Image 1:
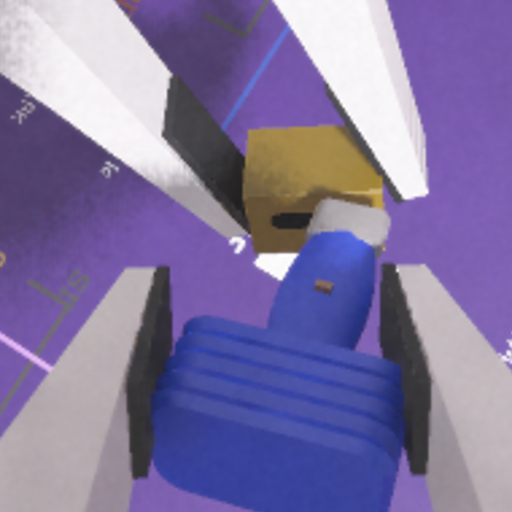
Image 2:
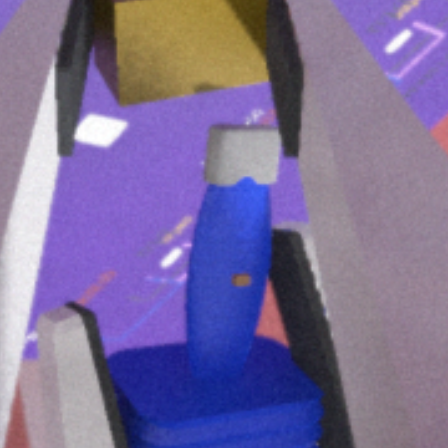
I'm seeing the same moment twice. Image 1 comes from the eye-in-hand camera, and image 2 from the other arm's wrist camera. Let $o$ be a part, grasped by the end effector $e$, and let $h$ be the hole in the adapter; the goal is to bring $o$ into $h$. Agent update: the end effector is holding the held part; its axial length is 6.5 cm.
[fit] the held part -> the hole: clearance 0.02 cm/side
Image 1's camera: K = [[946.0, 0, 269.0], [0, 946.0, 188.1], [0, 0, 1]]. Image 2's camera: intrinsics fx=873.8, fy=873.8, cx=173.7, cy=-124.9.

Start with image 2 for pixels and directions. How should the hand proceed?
Tilt the part's back end 8.1 degrees to the right and 14.5 degrees further from the camera, pivoting on its tip. Turn it 7.1 degrees anticlockwise, as seen from its back end. Shift the part 14 mm to the left and 6 mm further from the camera. Then guide it straight in.

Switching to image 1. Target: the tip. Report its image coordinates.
[354, 212]

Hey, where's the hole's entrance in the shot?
[305, 220]

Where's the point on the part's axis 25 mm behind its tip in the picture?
[324, 296]

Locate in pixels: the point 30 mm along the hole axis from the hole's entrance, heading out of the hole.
[302, 336]

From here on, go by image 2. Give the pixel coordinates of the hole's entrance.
[171, 77]

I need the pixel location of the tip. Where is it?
[245, 127]

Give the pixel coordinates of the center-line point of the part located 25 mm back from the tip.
[230, 258]

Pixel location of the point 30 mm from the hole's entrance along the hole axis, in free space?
[176, 213]

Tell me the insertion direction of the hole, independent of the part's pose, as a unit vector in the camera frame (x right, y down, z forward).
[-0.03, -0.98, -0.21]

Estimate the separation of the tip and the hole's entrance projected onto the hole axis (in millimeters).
7

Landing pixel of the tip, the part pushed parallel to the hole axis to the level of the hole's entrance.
[245, 91]

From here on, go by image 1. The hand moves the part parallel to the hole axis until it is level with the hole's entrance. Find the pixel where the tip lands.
[354, 185]

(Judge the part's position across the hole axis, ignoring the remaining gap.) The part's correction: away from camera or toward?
Away from the camera.
